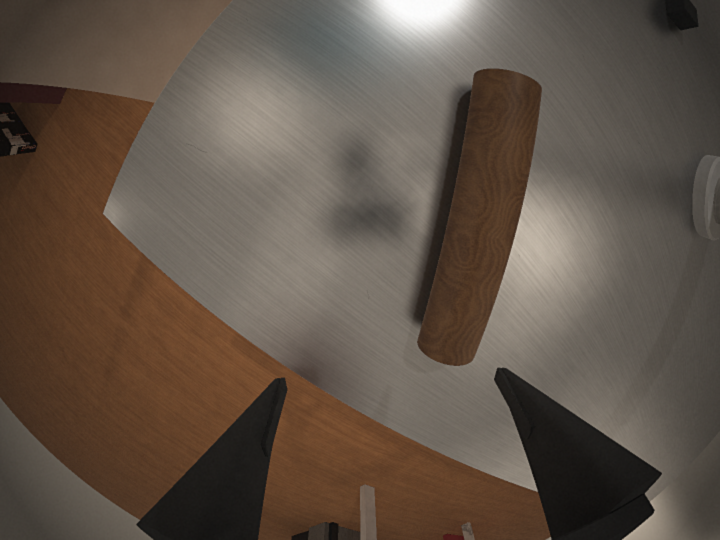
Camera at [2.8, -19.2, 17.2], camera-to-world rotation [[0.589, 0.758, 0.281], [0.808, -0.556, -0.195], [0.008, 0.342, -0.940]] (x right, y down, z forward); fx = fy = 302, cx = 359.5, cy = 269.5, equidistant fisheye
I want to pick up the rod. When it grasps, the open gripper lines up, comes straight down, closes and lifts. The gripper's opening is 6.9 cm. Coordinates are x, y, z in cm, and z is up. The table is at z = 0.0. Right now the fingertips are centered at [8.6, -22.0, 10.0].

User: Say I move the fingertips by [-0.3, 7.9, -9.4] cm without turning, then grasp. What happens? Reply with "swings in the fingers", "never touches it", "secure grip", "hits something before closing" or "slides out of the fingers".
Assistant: secure grip

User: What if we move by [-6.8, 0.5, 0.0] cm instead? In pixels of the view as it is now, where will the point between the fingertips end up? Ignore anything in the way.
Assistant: [257, 195]

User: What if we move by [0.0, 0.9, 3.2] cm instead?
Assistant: [439, 452]
